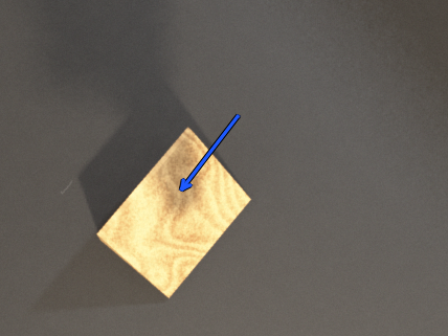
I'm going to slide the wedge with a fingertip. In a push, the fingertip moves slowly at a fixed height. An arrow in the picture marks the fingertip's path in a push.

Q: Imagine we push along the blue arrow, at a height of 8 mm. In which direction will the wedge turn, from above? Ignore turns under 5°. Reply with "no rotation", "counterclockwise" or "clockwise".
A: no rotation
